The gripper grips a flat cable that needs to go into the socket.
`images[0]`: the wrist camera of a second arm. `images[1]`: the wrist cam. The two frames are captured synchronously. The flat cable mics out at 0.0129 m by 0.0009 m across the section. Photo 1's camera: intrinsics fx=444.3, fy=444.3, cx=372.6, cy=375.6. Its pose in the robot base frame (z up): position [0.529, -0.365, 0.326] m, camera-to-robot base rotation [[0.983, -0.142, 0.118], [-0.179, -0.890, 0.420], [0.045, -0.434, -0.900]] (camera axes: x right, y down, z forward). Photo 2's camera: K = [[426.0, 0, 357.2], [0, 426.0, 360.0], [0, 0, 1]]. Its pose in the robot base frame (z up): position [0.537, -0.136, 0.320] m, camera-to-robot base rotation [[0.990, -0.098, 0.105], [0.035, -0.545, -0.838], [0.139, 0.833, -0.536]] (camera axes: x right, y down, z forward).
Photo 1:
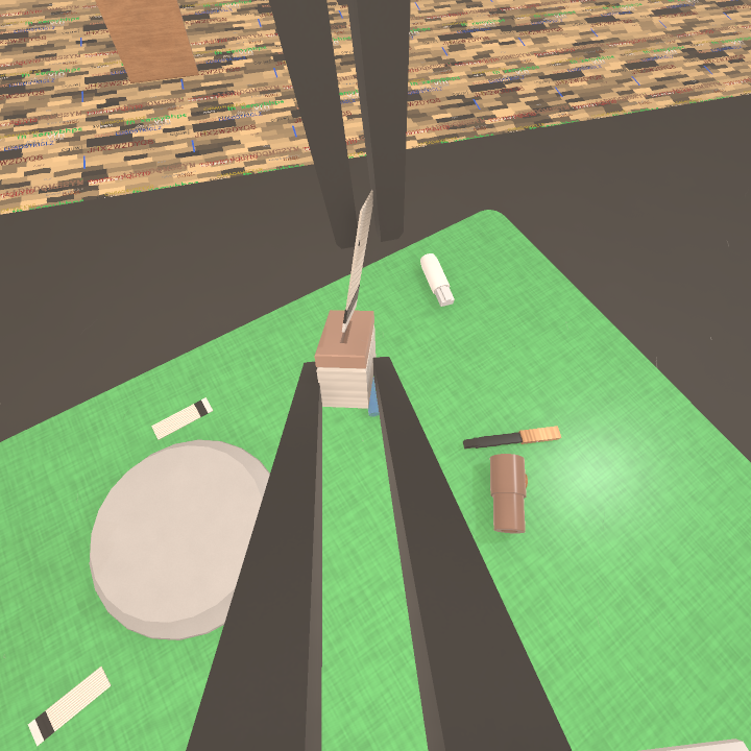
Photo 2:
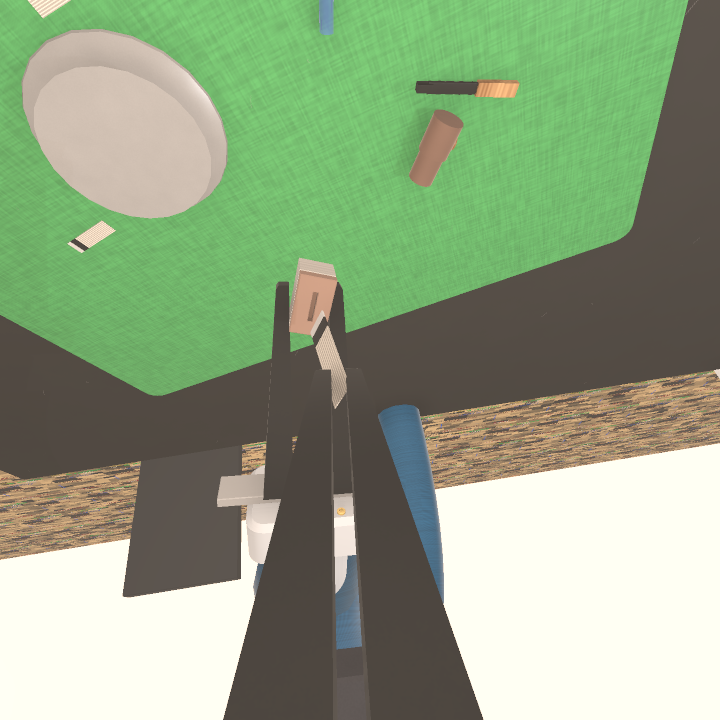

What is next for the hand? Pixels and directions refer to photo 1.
Tilt the flat cable's rear end 10° to the left and 15° away from the viewer, pivoting on its tip. Turn it 9° anticlockwise, as seen from its rear end. Shift the flat cable 1 mm to the left and 4 mm away from the viewer. Then guide it straight in.
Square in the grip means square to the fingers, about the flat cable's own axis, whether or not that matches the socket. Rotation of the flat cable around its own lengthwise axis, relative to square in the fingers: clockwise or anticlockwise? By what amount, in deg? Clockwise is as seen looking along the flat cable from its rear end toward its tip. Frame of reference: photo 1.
Clockwise, 27°
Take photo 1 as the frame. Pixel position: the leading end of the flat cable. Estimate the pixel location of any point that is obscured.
x=349, y=318
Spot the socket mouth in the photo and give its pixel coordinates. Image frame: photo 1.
x=346, y=331
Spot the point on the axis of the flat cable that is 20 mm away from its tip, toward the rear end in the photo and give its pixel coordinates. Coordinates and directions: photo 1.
x=356, y=271
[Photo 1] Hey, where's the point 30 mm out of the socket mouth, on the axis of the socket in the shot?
x=338, y=247
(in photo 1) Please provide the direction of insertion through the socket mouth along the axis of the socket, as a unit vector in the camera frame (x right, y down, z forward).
[0.04, 0.78, 0.63]
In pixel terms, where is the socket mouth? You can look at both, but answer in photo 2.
x=312, y=307
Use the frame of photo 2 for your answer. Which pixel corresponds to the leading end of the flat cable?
x=316, y=321
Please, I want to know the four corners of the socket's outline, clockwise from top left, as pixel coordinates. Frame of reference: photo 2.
x=313, y=292, x=318, y=293, x=312, y=321, x=307, y=320
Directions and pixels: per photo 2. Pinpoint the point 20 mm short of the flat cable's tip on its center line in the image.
x=327, y=353
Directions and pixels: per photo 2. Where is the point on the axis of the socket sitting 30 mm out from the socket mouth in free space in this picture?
x=316, y=338
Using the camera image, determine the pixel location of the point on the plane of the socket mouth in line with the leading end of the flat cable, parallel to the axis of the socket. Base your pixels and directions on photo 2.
x=315, y=314
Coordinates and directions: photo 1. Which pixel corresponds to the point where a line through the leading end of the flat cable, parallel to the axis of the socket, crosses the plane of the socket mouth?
x=350, y=336
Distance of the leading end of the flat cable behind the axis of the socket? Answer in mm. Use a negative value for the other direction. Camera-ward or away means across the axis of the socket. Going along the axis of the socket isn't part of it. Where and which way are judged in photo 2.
4
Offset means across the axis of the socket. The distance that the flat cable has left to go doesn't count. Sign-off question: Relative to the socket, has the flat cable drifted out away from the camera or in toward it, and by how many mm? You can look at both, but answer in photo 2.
Out away from the camera, 4 mm
